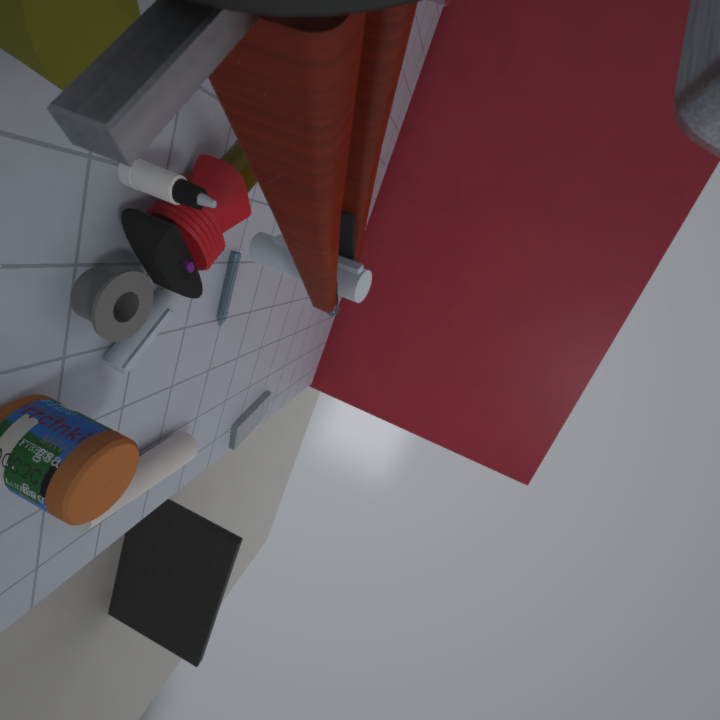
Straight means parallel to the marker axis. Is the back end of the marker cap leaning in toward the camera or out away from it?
toward
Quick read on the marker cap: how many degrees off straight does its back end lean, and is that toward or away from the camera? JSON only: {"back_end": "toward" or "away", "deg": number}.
{"back_end": "toward", "deg": 12}
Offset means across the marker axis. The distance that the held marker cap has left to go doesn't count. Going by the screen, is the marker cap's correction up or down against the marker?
The correction is up on the screen.
